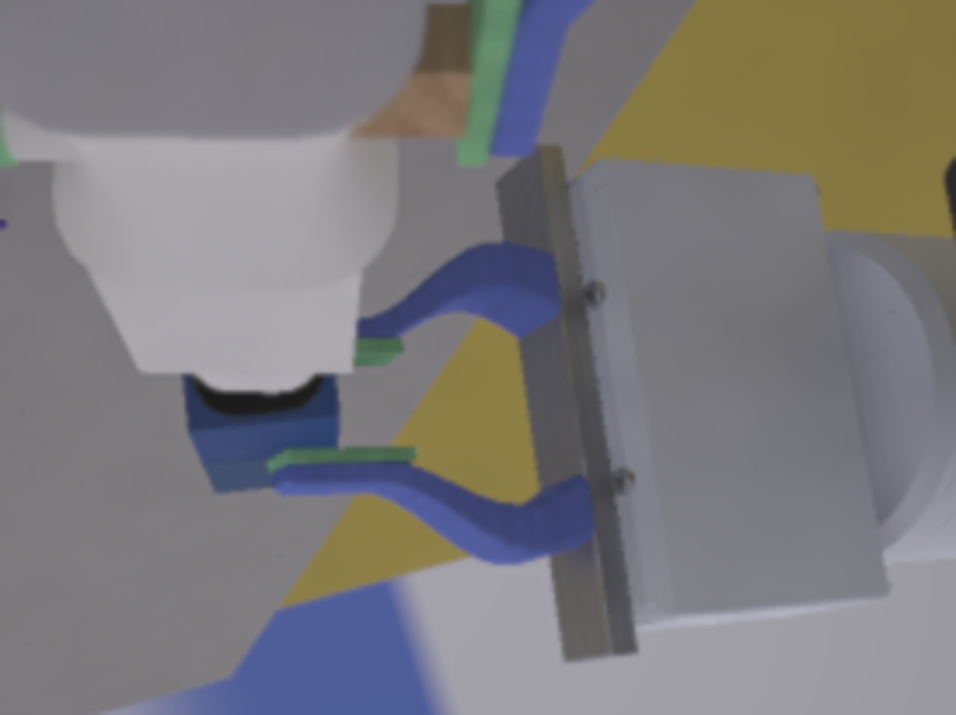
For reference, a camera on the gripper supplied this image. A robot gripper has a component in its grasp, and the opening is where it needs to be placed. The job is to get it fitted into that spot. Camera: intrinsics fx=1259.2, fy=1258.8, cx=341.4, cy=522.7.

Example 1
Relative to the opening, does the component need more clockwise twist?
No.
